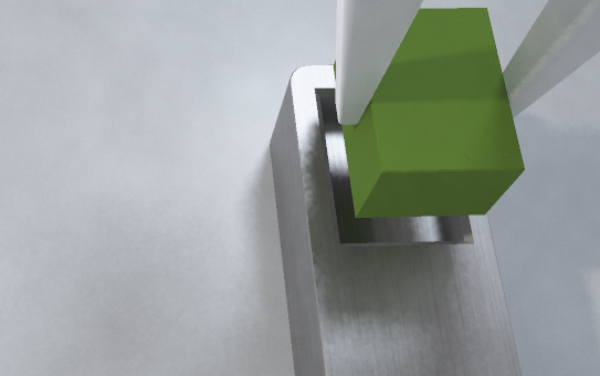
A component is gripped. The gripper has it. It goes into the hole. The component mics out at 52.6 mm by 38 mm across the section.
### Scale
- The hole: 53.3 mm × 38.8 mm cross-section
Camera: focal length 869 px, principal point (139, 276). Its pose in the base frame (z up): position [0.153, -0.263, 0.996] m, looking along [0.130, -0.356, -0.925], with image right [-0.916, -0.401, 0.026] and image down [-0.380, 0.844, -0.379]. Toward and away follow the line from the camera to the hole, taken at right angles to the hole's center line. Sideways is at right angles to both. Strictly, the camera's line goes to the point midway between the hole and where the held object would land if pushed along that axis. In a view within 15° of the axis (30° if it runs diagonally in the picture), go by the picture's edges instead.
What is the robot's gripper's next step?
It's lined up and straight, so guide it straight in.

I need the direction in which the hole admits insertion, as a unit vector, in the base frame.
[0.00, 0.00, -1.00]

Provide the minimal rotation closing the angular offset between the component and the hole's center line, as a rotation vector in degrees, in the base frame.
[0, 0, 0]

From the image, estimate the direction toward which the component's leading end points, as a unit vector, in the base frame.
[0.00, 0.00, -1.00]

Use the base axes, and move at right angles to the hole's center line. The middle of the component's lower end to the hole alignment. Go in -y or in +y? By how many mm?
0 mm

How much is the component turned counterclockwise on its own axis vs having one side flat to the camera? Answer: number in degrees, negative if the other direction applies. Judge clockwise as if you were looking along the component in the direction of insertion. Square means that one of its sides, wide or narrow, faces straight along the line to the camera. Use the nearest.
34.4

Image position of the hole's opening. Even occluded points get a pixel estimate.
(391, 163)

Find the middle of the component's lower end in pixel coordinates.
(405, 138)

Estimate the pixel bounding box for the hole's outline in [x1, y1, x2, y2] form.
[321, 91, 466, 240]

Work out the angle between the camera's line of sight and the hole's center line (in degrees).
34.2°

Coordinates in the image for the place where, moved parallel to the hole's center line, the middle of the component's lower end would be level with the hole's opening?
(391, 163)

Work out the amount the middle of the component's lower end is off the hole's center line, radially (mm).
0 mm

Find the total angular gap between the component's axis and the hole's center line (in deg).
0.1°
